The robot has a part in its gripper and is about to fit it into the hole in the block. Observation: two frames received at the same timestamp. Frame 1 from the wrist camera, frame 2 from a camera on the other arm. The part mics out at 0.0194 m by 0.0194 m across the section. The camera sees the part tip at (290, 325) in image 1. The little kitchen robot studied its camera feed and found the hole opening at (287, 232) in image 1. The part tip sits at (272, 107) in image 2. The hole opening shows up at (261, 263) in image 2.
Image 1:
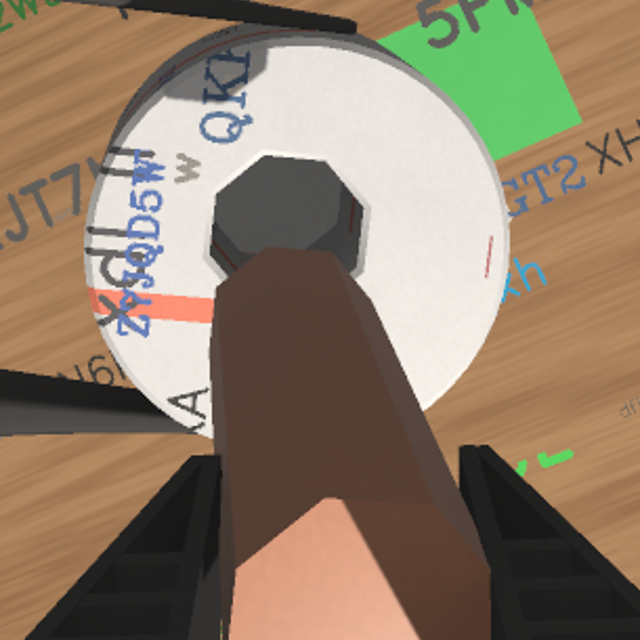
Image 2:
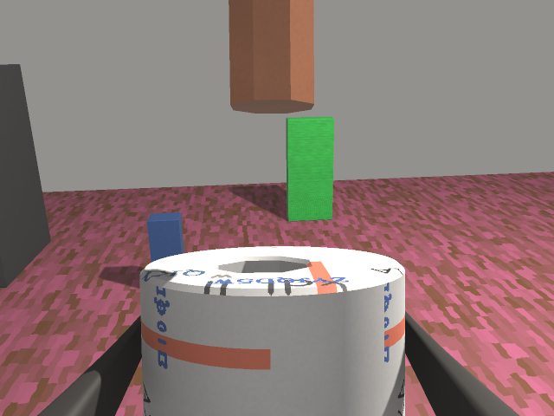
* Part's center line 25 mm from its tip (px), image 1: (307, 394)
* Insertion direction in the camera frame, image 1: [-0.10, -0.13, 0.99]
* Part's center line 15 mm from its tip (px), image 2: (271, 43)
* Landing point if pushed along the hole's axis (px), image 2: (274, 264)
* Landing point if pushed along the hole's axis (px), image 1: (273, 252)
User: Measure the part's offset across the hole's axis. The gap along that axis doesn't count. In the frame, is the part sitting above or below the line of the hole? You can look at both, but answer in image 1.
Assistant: Below
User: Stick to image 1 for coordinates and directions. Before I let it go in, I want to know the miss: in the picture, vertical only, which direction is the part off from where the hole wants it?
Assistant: Down
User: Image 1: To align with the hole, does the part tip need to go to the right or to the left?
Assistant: Right
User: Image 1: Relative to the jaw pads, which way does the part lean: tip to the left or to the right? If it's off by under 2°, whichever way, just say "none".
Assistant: Left
